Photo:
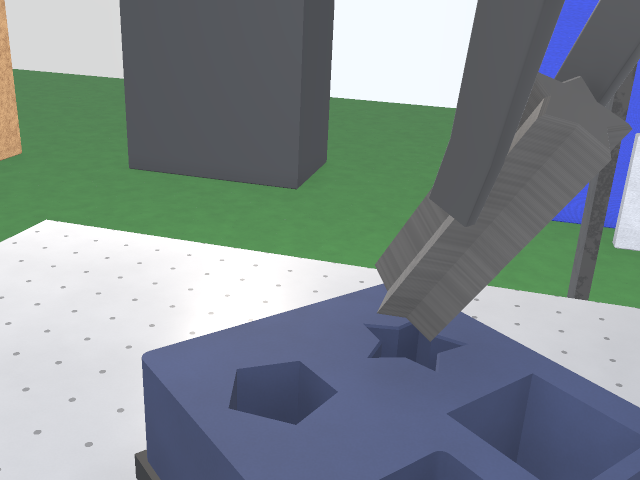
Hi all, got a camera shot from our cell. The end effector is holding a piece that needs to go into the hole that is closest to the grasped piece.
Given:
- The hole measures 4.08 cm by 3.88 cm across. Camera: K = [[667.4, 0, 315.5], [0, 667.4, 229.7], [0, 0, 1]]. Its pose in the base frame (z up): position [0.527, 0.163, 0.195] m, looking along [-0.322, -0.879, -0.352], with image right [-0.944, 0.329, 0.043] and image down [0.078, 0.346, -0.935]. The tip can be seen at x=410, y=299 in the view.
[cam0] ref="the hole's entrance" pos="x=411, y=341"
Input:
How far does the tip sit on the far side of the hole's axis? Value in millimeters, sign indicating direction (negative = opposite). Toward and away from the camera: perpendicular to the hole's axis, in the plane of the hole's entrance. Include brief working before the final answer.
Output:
Tip at x=410, y=299, hole at x=411, y=341
Gap along the axis ≈ 19.4 mm
Pushed straight in, it lands at x=406, y=342
Its miss has a component of 1.3 px to the near side
Scale that way ≈ 1.22 px/mm
Offset = 1.3 / 1.22 = 1.1 mm
Final answer: -1.1
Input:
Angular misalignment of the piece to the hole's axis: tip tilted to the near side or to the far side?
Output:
Far side
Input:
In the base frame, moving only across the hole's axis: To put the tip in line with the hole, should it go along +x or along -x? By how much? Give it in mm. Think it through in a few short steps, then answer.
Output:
Move right ≈ 1.9 mm, along [-0.87, 0.49, 0.00]
Move to the far side ≈ 1.0 mm, along [-0.49, -0.87, 0.00]
x: 1.9 × -0.87 + 1.0 × -0.49 = -2.1 mm
Final answer: 2.1 mm -x
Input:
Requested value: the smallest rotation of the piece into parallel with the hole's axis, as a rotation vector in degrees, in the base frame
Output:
[32, 10, 0]
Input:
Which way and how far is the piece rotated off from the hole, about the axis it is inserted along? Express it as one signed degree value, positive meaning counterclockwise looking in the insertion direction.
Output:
+5°
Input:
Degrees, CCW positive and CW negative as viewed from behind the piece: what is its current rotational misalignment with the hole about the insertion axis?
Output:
5°
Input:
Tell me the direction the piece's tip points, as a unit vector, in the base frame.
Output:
[0.16, -0.53, -0.83]
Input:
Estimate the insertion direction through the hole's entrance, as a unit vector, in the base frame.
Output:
[0.00, 0.00, -1.00]
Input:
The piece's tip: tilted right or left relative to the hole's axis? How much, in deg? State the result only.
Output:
24° left
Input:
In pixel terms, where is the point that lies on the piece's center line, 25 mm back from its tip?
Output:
x=442, y=263
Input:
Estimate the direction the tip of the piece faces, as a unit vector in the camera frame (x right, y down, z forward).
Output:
[-0.36, 0.60, 0.71]
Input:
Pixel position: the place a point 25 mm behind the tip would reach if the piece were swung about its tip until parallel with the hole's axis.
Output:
x=417, y=240
